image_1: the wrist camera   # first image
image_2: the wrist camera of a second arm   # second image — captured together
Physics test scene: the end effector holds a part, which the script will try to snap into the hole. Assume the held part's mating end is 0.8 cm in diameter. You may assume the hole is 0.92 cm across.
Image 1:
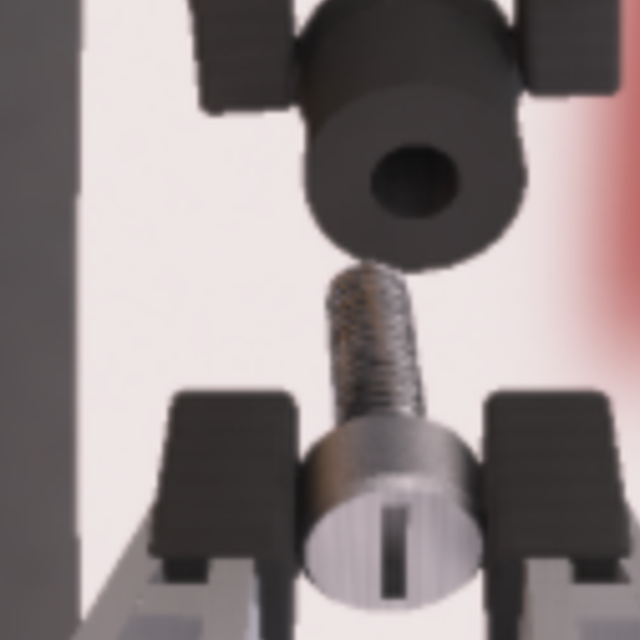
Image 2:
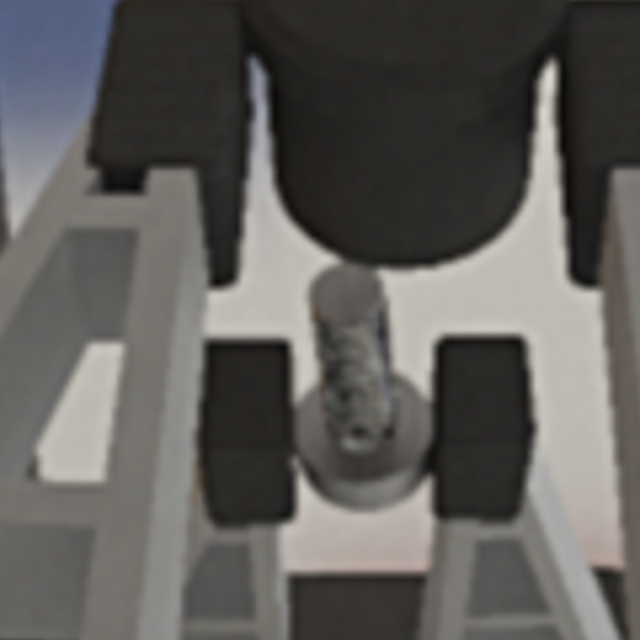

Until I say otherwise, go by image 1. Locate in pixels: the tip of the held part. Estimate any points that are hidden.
(367, 294)

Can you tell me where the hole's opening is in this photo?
(415, 182)

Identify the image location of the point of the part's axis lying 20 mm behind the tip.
(382, 438)

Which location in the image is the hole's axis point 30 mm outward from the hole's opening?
(428, 367)

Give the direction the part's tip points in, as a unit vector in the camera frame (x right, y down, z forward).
[-0.07, -0.64, 0.76]

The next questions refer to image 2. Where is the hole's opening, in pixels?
(401, 165)

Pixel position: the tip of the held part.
(346, 291)

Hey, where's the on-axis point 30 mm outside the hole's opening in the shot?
(400, 348)

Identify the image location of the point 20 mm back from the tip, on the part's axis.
(359, 396)

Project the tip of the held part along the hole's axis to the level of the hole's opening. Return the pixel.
(342, 167)

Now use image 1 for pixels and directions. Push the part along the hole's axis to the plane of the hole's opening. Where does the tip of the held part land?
(364, 182)

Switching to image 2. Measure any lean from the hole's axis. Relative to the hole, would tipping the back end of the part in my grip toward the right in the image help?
No

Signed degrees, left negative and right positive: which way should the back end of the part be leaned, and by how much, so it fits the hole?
-3°

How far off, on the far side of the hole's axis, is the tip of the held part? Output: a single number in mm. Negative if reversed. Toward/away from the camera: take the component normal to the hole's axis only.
0
